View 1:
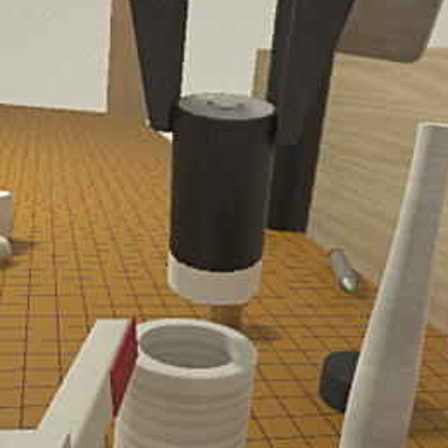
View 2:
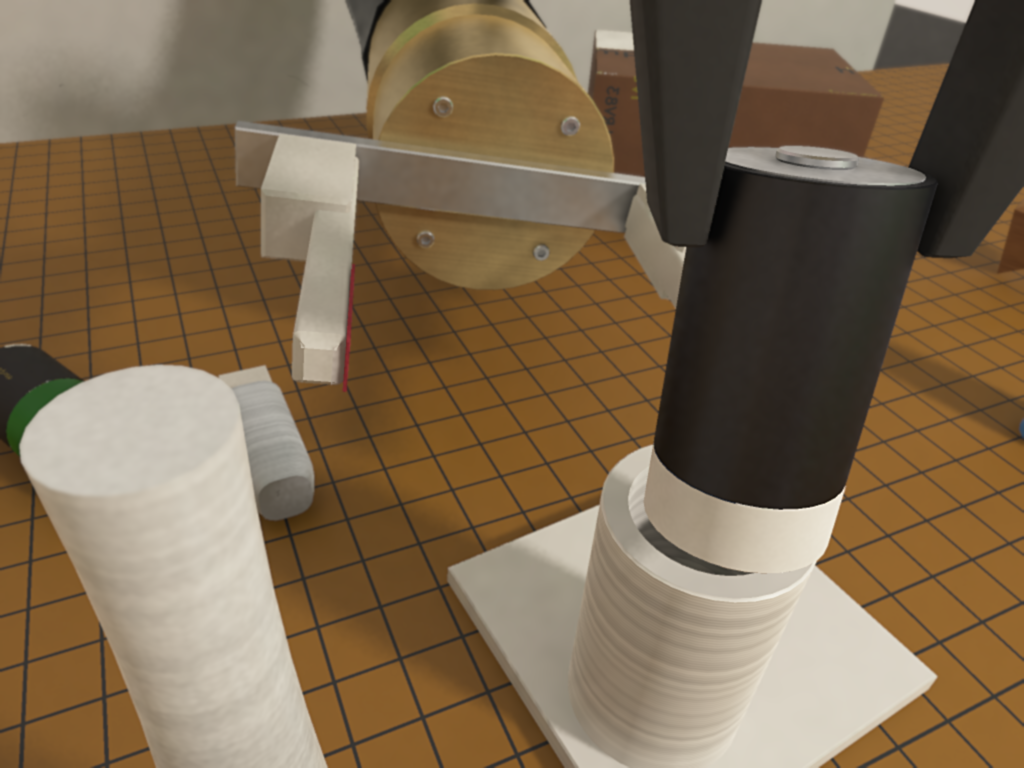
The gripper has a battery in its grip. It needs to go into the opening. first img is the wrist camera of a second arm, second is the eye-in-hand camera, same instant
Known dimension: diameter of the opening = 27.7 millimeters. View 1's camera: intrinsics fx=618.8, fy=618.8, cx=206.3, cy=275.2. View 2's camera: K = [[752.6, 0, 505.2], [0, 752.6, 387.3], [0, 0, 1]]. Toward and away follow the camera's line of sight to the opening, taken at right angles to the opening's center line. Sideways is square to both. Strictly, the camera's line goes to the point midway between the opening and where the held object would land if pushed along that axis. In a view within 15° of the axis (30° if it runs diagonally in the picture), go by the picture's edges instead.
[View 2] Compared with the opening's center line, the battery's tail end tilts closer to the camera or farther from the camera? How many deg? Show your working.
If it were straight, the battery would be seen about 47° from end-on
It's seen about 57° from end-on
Its tail end leans 57 - 47 = 10° farther from the camera, so its leading end points closer to the camera
Answer: 10° farther
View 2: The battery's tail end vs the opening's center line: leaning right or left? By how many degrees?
5° left
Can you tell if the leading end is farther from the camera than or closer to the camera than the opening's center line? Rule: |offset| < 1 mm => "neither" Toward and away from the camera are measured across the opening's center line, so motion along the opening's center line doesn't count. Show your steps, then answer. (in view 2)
View 2: leading end at (733, 516), opening at (708, 511)
View 1: leading end at (213, 281), opening at (189, 345)
Let g be the gap along the axis, d the offset away from view 2's camera, and s the offset to the right in view 2
s ≈ 3.7 mm
In view 2 it looks 0.4 mm out along the axis: 0.72 g + 0.69 d - 0.01 s = 0.4
In view 1 it looks 18.5 mm out along the axis: 0.91 g - 0.35 d + 0.24 s = 18.5
Solving: g = 14.0 mm, d = -14.0 mm
Answer: Closer
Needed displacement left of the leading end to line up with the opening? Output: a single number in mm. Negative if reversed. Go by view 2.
3.7
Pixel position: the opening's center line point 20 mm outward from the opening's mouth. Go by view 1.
(196, 275)
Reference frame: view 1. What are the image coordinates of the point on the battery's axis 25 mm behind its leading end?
(219, 200)
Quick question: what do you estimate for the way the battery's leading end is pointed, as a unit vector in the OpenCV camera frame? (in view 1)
[-0.06, 0.87, 0.50]
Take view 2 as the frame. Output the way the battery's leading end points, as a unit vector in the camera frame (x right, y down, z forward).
[-0.06, 0.90, 0.43]
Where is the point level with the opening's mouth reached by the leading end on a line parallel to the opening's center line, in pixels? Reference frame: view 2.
(711, 578)
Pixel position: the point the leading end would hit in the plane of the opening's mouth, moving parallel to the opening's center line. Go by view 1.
(208, 326)
